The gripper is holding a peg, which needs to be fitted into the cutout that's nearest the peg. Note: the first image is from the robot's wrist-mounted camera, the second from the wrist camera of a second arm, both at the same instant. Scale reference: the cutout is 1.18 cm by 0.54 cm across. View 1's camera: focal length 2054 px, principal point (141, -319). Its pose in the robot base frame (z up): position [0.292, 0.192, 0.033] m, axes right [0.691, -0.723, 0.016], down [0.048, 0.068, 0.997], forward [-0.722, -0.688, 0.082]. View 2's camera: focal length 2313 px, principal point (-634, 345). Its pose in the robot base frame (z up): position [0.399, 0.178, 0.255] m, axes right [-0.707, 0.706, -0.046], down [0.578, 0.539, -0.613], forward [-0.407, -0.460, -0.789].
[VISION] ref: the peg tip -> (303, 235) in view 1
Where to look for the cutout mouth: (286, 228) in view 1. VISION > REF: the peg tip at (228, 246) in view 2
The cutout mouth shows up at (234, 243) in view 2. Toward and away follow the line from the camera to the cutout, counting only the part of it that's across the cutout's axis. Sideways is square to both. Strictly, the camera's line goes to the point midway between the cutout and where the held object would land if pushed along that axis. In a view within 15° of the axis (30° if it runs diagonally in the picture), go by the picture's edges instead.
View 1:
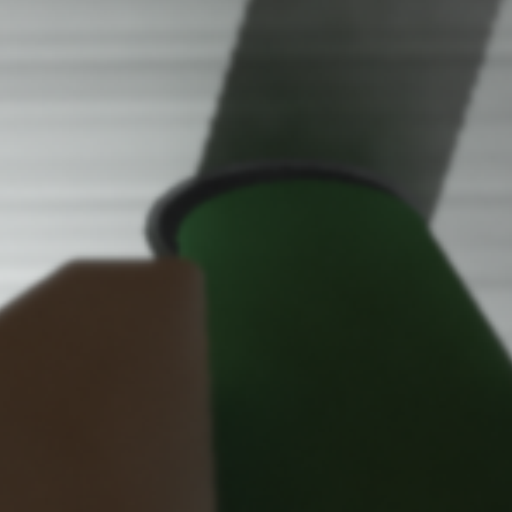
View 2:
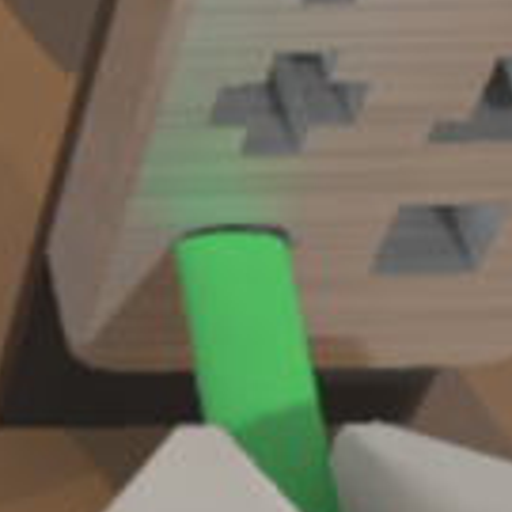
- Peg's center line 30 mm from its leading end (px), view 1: (389, 464)
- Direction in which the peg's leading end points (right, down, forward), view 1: [-0.01, 0.04, 1.00]
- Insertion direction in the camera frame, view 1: [0.01, -0.08, 1.00]
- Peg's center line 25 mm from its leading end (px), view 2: (269, 456)
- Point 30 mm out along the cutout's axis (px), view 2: (301, 480)
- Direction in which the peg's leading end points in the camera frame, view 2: [0.03, -0.86, 0.52]
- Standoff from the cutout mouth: 0.5 mm
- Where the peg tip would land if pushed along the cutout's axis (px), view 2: (227, 242)
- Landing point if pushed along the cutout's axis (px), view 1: (303, 231)
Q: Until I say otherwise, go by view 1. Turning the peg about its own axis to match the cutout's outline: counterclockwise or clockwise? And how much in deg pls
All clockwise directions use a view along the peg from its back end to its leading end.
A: Counterclockwise, 0.3 deg
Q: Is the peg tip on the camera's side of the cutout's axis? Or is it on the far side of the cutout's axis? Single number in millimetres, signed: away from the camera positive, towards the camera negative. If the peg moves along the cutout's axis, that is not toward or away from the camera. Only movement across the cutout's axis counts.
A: 0.3
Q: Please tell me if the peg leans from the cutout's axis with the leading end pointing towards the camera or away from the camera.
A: Away
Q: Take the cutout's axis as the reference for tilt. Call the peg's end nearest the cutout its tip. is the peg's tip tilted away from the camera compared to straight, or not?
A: yes
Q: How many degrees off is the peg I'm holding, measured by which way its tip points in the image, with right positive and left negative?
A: -2.2°
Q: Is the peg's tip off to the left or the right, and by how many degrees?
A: The left, 2.2°
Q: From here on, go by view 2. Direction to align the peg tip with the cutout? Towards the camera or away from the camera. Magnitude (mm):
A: Away, 0.4 mm
